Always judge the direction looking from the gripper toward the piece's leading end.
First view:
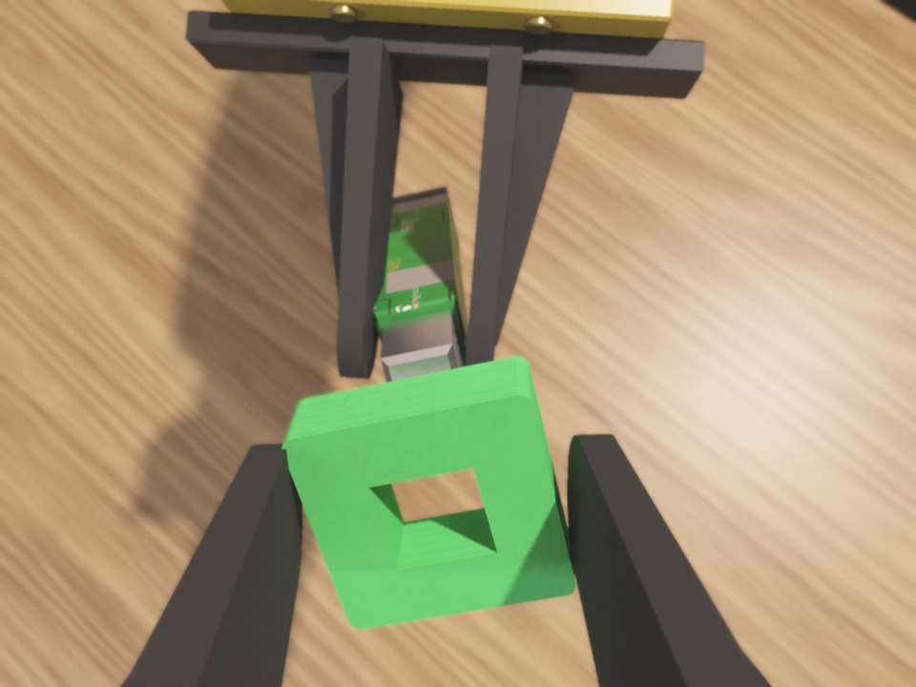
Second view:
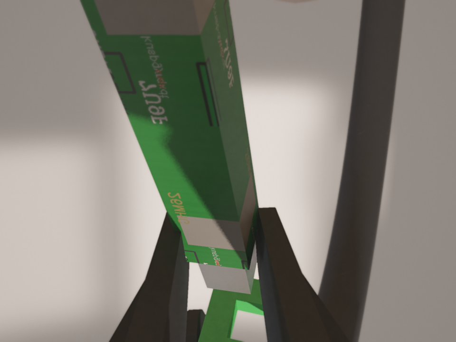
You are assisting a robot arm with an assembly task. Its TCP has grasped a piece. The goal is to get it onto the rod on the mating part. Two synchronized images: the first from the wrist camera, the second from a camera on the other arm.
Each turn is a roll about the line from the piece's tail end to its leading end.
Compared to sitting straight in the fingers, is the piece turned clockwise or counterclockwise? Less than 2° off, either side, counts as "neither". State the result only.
counterclockwise
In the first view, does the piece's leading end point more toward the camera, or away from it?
away
